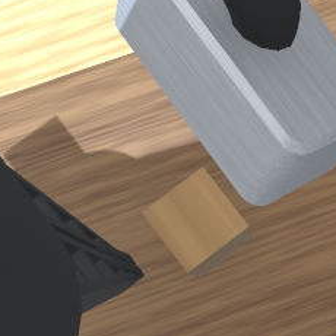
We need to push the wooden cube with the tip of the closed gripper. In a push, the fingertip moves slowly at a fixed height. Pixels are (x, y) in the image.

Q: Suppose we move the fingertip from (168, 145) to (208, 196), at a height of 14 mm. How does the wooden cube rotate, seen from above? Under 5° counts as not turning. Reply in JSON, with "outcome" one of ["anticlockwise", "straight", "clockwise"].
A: {"outcome": "clockwise"}
